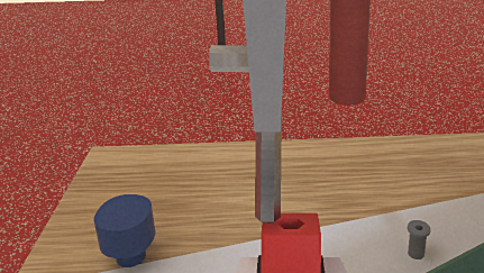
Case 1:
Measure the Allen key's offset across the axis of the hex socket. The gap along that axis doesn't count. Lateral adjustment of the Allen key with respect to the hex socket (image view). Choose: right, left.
Right
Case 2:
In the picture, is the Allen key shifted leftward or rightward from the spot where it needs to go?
It's shifted leftward.
